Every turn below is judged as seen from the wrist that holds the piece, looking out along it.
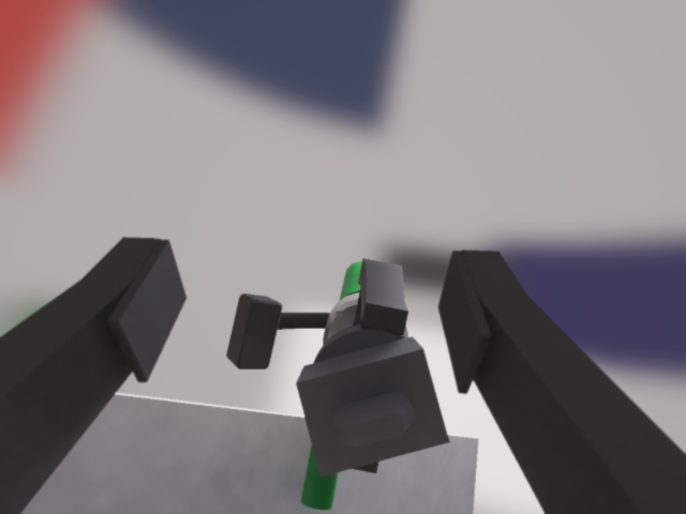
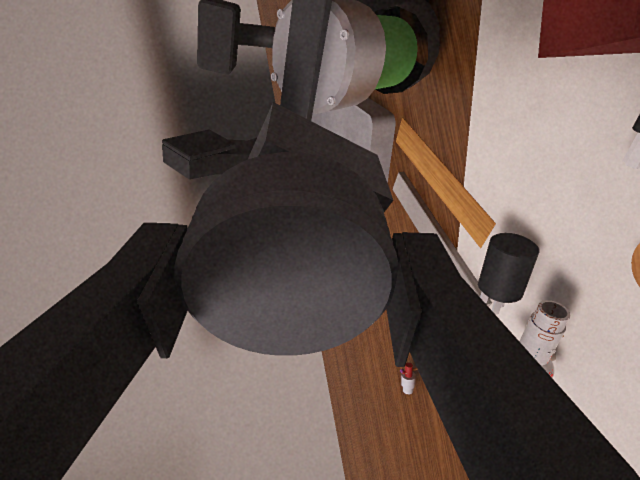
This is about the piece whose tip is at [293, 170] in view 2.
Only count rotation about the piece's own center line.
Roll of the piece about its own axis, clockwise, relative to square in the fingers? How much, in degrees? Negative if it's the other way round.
26
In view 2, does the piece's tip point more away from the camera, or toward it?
Away
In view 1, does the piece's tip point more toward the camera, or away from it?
Toward
